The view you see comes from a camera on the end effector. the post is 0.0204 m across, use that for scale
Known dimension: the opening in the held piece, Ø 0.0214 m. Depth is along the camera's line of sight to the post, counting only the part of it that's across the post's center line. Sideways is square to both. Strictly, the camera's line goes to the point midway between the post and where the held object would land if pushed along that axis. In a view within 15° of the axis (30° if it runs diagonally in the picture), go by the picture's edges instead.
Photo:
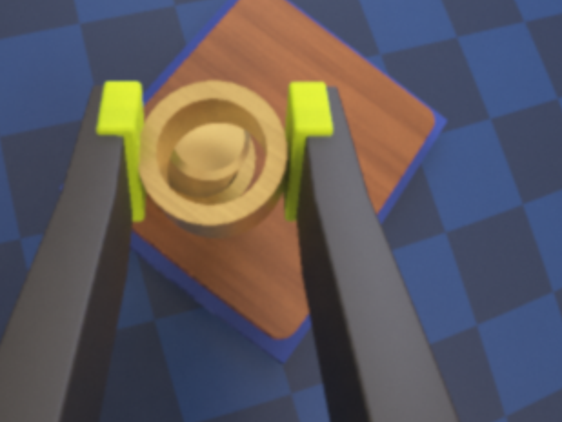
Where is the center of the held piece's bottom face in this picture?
(217, 171)
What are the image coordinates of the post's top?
(208, 135)
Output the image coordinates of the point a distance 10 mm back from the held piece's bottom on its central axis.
(213, 157)
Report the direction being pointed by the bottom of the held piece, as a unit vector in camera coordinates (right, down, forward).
[0.07, 0.41, 0.91]
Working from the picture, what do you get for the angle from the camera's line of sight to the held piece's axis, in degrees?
16 degrees
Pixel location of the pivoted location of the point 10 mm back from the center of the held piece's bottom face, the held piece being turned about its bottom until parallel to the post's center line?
(225, 158)
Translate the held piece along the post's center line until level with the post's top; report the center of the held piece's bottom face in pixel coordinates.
(210, 184)
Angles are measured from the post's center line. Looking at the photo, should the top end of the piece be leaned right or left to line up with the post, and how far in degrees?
Right, 12°
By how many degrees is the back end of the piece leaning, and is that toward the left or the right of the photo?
12°, toward the left.
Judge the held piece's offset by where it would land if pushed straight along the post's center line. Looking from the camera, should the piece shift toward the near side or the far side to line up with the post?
Far side
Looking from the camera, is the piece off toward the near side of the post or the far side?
Near side
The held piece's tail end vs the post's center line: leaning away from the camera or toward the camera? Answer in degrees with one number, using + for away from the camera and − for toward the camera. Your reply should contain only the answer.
-6
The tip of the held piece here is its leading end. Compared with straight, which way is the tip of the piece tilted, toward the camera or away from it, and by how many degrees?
Away from the camera, 6°
